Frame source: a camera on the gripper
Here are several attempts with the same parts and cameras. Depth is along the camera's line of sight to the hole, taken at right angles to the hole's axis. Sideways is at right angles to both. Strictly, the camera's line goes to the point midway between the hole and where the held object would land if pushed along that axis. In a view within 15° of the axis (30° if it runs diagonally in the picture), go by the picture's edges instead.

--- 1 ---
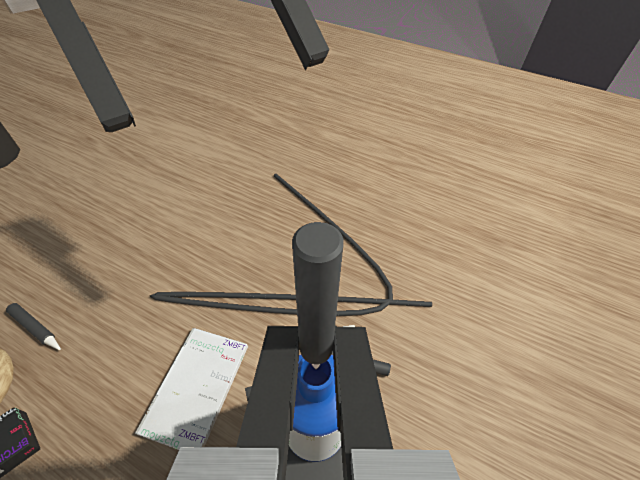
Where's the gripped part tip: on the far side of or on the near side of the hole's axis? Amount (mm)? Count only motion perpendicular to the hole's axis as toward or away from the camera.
0.0 mm
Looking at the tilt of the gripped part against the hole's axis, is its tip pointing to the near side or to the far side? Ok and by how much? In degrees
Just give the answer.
0.0°
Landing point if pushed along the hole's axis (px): (315, 370)
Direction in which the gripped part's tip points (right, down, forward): [-0.01, 0.62, 0.79]
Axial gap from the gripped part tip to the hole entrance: 5.0 mm

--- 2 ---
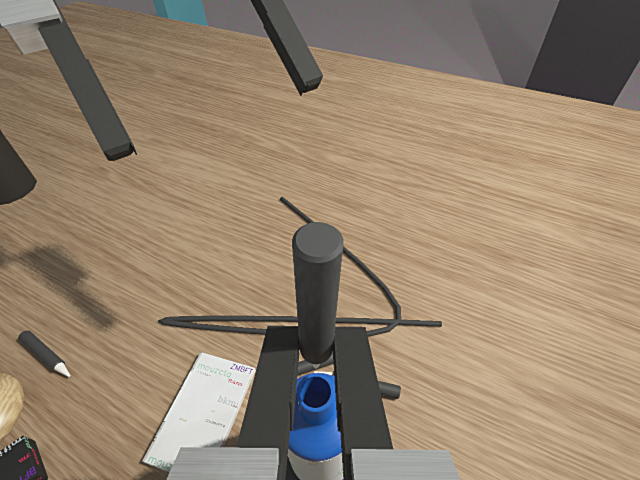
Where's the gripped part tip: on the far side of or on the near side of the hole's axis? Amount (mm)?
Far side, 7.1 mm
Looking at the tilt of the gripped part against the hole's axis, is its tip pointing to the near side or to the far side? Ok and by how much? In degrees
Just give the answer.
Far side, 3.6°
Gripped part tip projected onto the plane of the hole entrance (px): (316, 374)
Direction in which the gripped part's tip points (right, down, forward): [-0.01, 0.62, 0.79]
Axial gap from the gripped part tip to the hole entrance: 9.1 mm

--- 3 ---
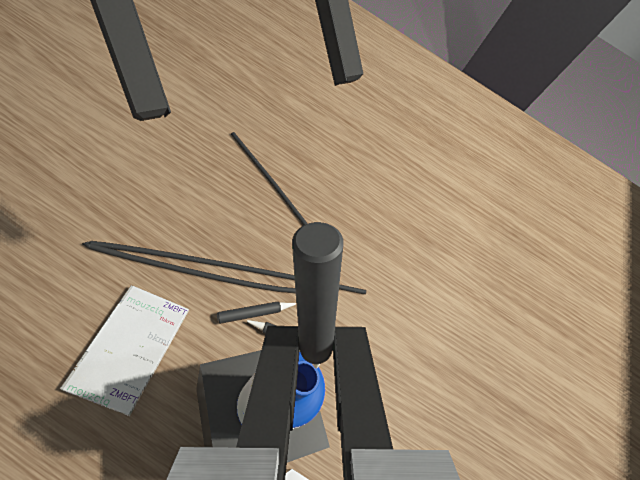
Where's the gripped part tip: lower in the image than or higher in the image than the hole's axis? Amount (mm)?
Lower, 0.3 mm
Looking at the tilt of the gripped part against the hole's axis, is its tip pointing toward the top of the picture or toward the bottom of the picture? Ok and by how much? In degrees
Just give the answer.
Down, 7.5°
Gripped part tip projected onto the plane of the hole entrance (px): (300, 377)
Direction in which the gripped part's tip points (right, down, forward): [-0.01, 0.62, 0.79]
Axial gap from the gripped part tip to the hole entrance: 26.1 mm

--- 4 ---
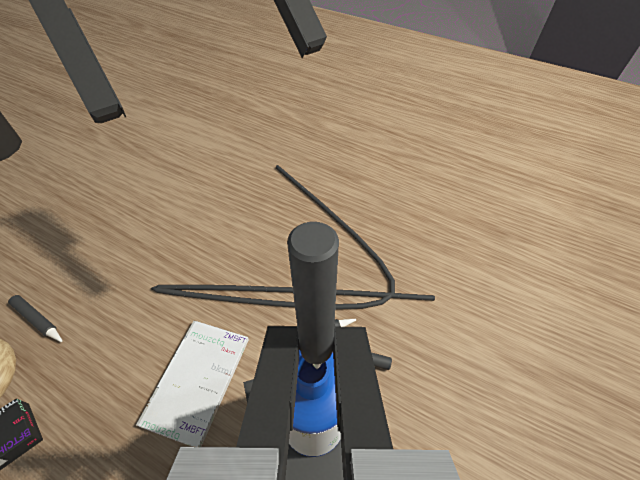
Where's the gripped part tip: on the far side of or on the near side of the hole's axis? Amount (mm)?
0.0 mm
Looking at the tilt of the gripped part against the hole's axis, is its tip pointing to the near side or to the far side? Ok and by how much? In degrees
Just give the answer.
Near side, 1.4°
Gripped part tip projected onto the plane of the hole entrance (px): (317, 367)
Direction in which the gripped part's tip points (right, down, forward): [0.01, 0.62, 0.78]
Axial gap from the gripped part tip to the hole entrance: 1.0 mm

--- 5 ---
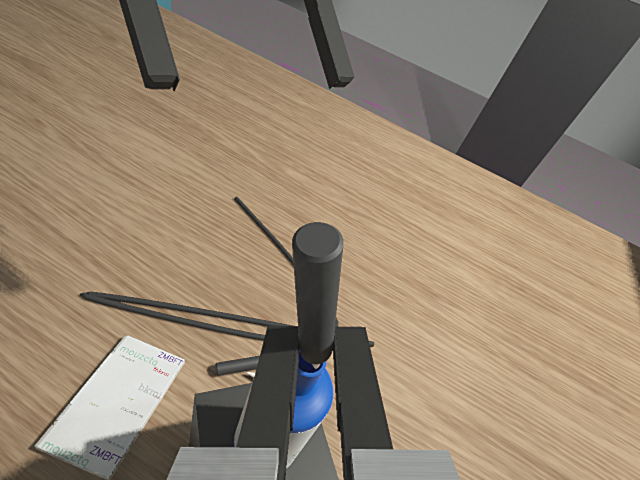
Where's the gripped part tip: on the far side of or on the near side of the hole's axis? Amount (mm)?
Near side, 3.3 mm
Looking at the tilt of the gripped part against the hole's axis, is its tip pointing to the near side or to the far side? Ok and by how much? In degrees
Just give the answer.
Far side, 13.6°
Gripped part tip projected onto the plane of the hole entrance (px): (314, 369)
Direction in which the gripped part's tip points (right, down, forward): [-0.01, 0.62, 0.79]
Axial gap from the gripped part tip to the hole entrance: 3.0 mm

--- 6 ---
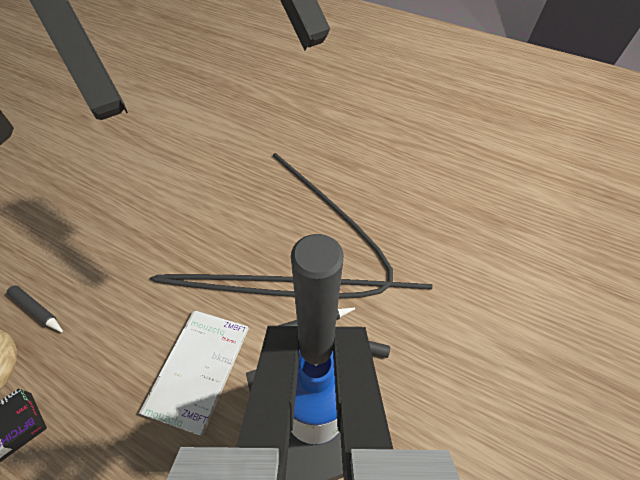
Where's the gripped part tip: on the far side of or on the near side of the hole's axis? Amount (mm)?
Near side, 1.0 mm
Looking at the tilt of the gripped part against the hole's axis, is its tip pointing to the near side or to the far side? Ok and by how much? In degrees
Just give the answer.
Near side, 0.1°
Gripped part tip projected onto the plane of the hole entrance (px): (316, 364)
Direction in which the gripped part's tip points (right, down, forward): [-0.01, 0.57, 0.82]
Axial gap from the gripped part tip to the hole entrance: 2.3 mm

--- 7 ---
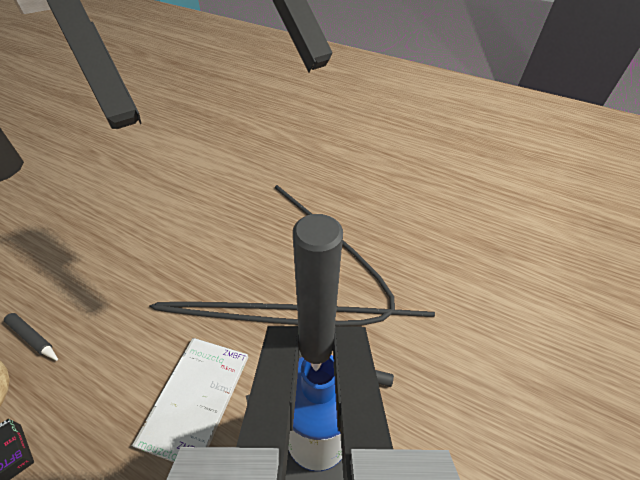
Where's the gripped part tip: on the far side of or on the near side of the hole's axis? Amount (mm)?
Near side, 0.4 mm
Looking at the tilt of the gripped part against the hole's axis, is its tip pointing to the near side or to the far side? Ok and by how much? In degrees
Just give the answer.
0.0°
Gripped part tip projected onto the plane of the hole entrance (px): (315, 369)
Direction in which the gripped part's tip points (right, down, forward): [-0.01, 0.65, 0.76]
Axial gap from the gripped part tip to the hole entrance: 1.5 mm

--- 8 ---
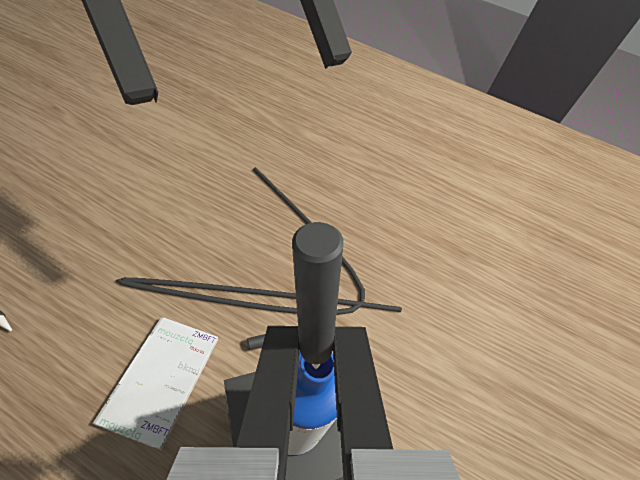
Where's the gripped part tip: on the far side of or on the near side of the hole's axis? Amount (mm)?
Near side, 3.9 mm
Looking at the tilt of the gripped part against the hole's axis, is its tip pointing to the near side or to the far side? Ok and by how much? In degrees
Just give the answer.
Far side, 3.3°
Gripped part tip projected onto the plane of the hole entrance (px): (314, 370)
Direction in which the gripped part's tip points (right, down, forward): [-0.01, 0.62, 0.79]
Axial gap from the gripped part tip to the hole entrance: 5.7 mm
